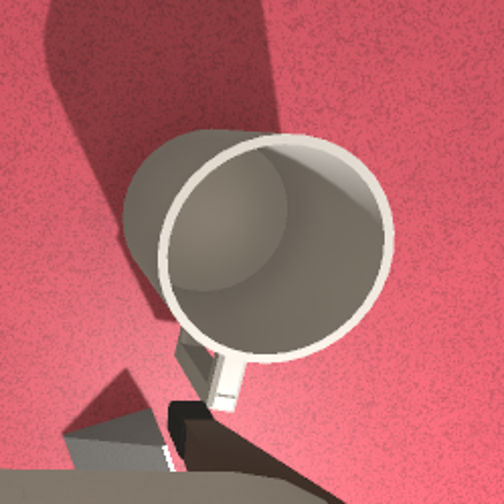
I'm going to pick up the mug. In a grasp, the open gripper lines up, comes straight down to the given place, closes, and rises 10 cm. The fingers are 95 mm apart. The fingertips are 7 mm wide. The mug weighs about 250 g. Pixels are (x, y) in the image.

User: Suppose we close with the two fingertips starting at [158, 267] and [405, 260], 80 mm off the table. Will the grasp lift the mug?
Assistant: No
